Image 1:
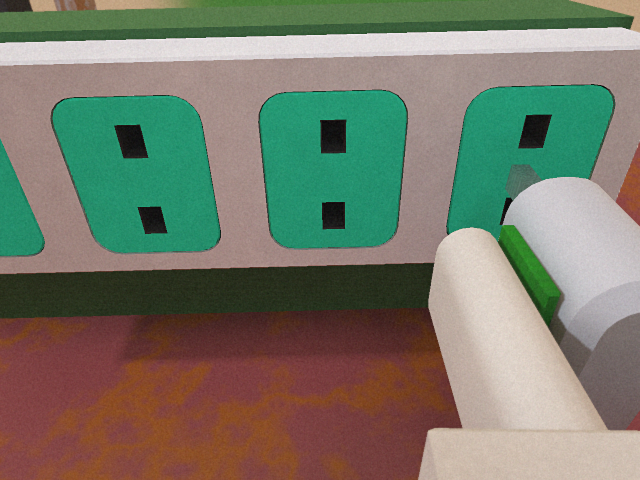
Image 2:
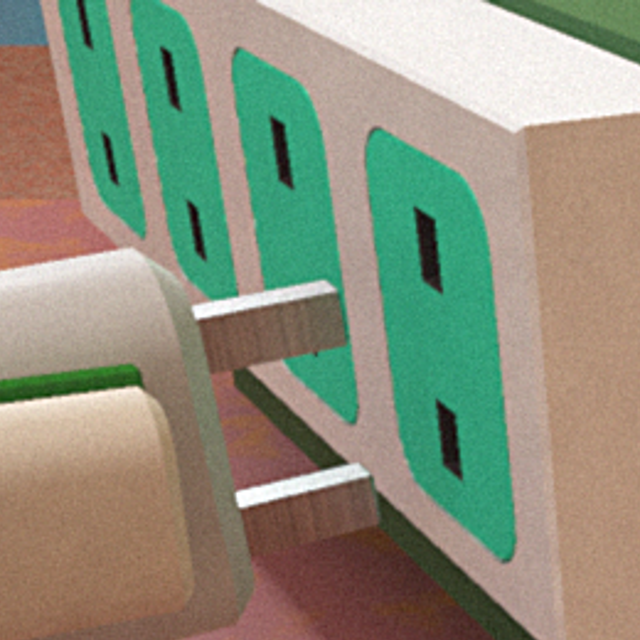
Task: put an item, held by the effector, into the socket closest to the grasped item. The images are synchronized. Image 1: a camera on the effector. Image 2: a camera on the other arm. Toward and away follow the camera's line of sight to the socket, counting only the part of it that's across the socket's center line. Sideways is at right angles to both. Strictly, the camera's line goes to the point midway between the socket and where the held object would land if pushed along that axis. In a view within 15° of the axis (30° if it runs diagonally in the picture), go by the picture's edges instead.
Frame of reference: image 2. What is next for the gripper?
Tilt the item's rear end 2° up in the image, pivoting on its leading end. Shift the item 0.005 m up in the image and 0.008 m toward the camera. Then slide it straight in.
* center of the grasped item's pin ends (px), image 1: [504, 215]
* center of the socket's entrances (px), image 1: [523, 173]
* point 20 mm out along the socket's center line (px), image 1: [560, 214]
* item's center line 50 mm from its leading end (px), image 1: [610, 390]
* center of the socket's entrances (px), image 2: [439, 347]
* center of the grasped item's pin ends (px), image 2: [356, 404]
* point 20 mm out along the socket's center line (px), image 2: [260, 379]
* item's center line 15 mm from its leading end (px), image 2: [224, 435]
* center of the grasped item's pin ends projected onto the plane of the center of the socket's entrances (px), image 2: [424, 391]
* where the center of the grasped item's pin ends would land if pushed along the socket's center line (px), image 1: [493, 199]
